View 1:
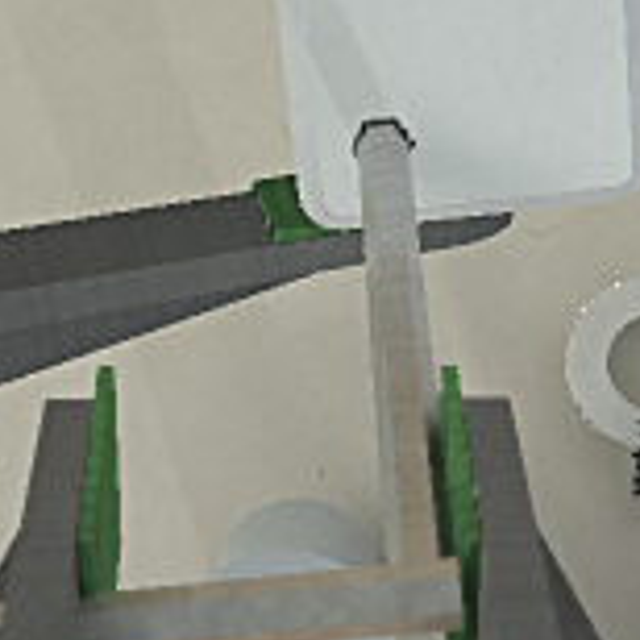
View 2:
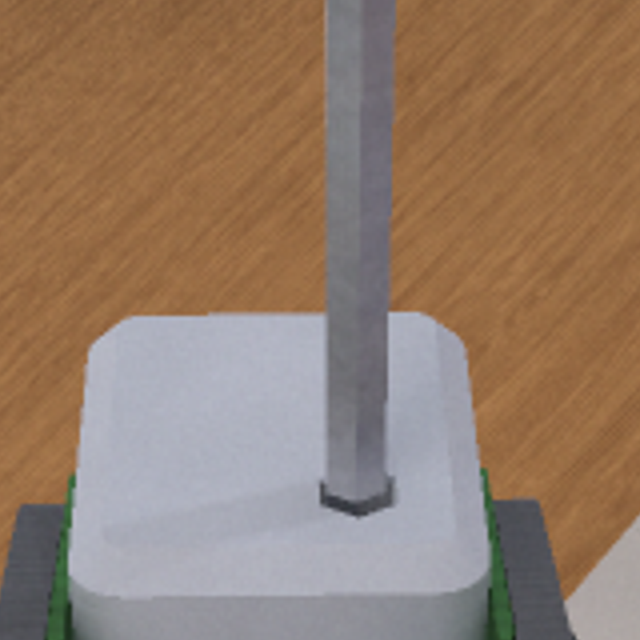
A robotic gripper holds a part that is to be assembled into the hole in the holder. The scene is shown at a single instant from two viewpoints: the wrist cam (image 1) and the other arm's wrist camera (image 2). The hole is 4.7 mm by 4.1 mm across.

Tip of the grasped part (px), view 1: (382, 145)
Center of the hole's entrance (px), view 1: (383, 145)
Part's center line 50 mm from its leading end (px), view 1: (408, 420)
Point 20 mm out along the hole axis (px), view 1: (392, 240)
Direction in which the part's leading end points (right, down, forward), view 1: [0.00, -0.48, 0.88]
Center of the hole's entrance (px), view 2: (358, 491)
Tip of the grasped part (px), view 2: (354, 486)
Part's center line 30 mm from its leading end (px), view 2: (360, 19)
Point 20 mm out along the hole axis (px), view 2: (362, 194)
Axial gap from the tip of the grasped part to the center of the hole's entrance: 0.4 mm
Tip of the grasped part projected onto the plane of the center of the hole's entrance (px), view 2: (354, 491)
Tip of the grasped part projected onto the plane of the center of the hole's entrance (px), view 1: (381, 143)
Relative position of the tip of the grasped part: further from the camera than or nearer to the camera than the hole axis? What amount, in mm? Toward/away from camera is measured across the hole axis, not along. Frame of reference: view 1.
Nearer, 0.2 mm
